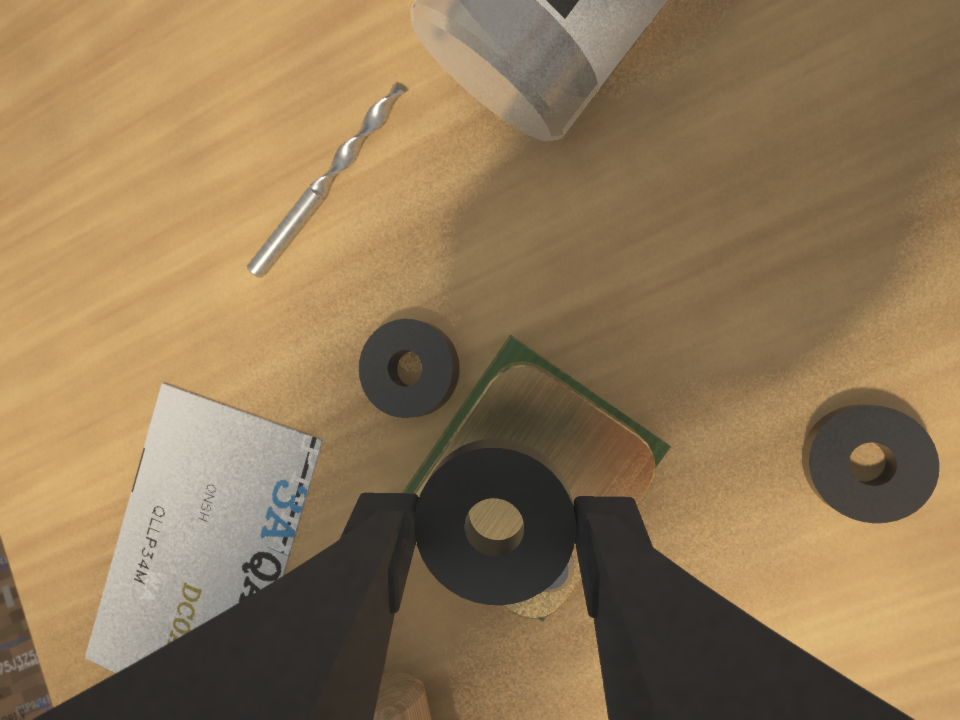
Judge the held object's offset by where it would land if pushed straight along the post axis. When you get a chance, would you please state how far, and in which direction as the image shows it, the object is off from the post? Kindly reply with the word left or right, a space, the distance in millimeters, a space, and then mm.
left 8.7 mm
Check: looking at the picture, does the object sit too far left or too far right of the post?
Too far left
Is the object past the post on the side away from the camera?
No
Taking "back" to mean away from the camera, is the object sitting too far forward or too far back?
too far forward
